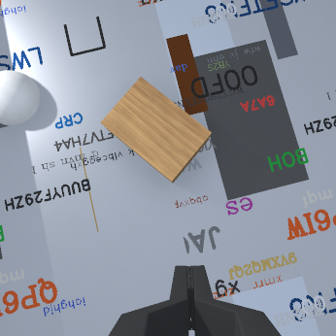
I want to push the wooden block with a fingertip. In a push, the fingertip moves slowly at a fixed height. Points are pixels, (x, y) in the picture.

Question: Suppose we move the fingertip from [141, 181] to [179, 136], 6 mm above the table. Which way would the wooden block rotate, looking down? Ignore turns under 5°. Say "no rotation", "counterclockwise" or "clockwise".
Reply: counterclockwise
